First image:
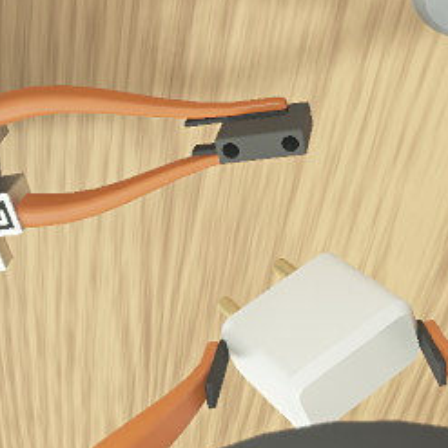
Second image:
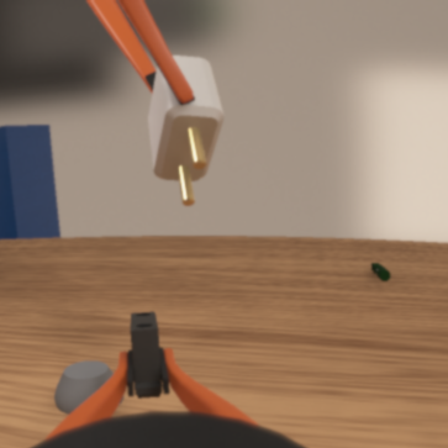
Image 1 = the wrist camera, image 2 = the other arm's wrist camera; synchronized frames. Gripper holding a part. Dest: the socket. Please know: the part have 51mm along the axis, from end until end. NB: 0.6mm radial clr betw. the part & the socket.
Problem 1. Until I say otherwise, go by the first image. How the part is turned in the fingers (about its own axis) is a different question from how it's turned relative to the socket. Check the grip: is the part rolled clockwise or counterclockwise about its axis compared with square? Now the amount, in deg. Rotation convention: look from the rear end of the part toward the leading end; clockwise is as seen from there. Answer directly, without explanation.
14° counterclockwise

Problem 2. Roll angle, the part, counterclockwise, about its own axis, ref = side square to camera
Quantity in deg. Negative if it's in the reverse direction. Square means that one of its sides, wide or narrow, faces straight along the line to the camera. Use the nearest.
-20

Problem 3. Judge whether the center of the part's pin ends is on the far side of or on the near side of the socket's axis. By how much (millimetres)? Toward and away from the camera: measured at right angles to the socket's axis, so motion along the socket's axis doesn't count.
18 mm to the far side

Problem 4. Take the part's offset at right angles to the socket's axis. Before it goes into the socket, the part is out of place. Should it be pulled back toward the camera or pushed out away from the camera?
Pulled back

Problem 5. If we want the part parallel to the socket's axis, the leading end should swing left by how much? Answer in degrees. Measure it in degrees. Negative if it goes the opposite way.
-34

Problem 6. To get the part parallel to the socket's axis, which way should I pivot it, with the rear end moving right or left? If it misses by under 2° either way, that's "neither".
Left

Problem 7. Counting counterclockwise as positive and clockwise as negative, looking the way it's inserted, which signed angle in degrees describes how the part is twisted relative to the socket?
9°

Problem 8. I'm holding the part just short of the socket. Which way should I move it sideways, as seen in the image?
Left.

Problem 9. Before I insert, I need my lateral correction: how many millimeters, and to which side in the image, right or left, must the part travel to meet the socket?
9 mm, left

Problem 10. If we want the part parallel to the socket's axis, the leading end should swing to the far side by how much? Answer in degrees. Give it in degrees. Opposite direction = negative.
-19
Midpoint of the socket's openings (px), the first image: (260, 147)
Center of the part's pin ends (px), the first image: (251, 283)
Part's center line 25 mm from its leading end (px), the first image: (300, 323)
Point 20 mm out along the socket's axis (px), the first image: (250, 177)
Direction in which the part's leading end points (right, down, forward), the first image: [-0.55, -0.42, 0.73]
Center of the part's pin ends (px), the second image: (194, 185)
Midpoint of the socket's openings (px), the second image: (143, 319)
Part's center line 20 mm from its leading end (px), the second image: (187, 144)
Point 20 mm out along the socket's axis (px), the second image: (139, 261)
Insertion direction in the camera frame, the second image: [0.07, 0.97, 0.21]
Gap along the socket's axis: 44 mm
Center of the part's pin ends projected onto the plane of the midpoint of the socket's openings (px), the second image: (201, 315)
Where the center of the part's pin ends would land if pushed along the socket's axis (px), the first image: (272, 202)

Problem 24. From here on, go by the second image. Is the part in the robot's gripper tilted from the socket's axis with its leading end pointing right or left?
Right

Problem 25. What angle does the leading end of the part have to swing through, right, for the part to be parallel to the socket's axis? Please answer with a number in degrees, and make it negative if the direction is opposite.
-2
